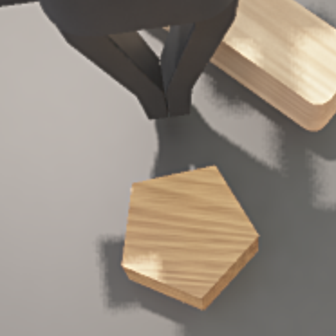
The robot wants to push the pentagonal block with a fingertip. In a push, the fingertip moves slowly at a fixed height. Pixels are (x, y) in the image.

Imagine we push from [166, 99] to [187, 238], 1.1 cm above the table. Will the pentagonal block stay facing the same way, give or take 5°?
Yes
